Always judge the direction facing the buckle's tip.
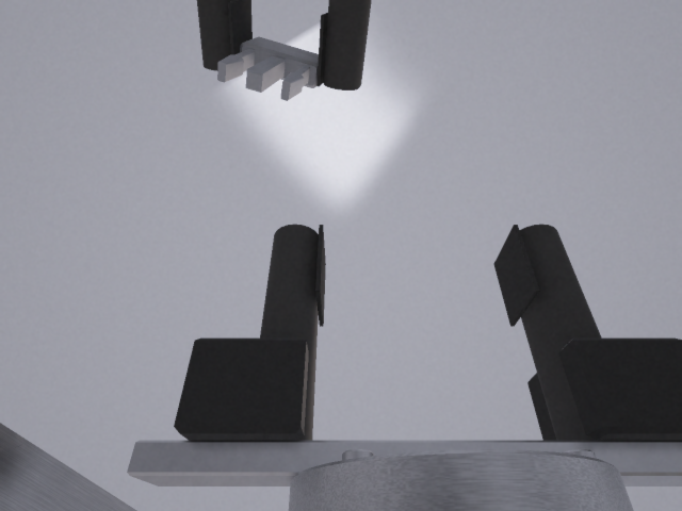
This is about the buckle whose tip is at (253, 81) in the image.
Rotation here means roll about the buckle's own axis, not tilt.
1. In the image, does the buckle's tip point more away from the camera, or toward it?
toward
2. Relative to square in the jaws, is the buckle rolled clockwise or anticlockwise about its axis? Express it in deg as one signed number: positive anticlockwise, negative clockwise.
-7.2
